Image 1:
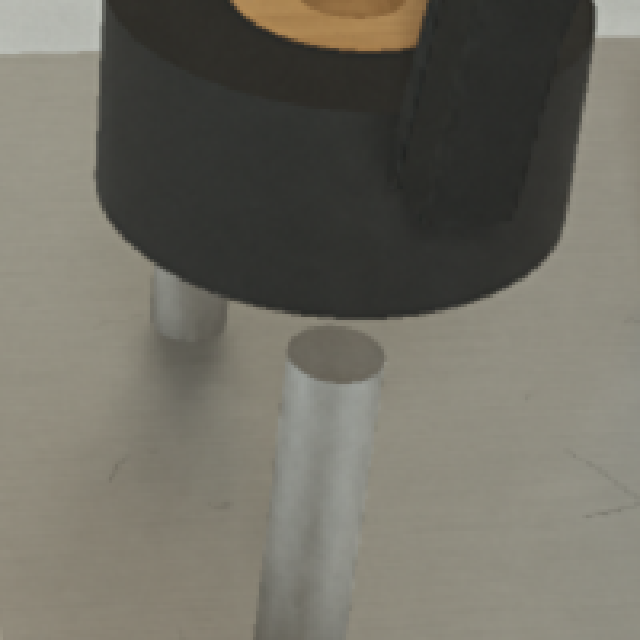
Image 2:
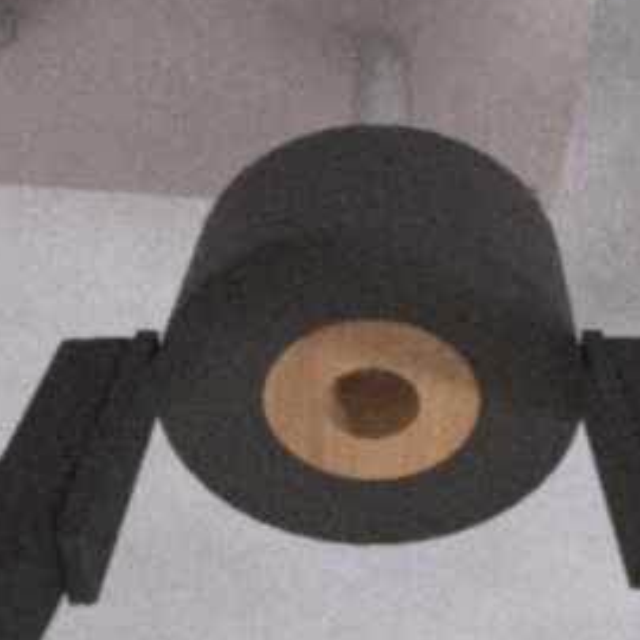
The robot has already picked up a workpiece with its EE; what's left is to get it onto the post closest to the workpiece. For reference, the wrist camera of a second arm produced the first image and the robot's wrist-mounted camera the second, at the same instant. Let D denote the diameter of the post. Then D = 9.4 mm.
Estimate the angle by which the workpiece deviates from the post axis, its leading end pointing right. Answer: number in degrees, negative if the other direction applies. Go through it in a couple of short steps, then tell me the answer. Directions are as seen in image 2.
Leading end at (381, 281)
20 mm back along its center line: (372, 402)
If it were straight, that would be at (380, 401)
The difference has a component of 8.0 px left
At about 10.08 px/mm, that's 8.0 / 10.08 = 0.8 mm
Its back end leans asin(0.8 / 20) = 2° that way, so its leading end points right
Final answer: 2

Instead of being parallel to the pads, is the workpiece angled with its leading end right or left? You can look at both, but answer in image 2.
Right

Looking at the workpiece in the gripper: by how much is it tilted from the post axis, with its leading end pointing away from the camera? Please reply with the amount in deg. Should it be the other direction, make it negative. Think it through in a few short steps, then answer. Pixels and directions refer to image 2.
Leading end at (381, 281)
20 mm back along its center line: (372, 402)
If it were straight, that would be at (380, 401)
The difference has a component of 0.6 px away from the camera
At about 7.43 px/mm, that's 0.6 / 7.43 = 0.1 mm
Its back end leans asin(0.1 / 20) = 0° that way
Final answer: 0

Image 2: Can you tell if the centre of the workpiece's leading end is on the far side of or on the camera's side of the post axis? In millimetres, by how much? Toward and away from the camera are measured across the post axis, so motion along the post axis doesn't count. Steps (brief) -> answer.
Image 2: leading end at (381, 281), post at (382, 184)
Image 1: leading end at (329, 196), post at (336, 354)
Let g be the gap along the axis, d the offset away from image 2's camera, and s the offset to the right in image 2
s ≈ -0.1 mm
In image 2 it looks 11.4 mm out along the axis: 0.51 g + 0.86 d = 11.4
In image 1 it looks 14.1 mm out along the axis: 0.81 g - 0.21 d - 0.54 s = 14.1
Solving: g = 18.0 mm, d = 2.6 mm
Final answer: 2.6 mm to the far side
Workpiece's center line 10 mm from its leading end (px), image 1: (339, 98)
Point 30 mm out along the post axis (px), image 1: (371, 79)
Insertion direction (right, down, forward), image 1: [-0.07, 0.79, 0.61]
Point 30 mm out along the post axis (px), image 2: (381, 330)
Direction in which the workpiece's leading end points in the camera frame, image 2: [-0.04, -0.52, 0.85]
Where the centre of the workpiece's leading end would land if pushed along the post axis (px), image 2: (381, 200)
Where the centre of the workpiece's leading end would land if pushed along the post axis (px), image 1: (310, 356)
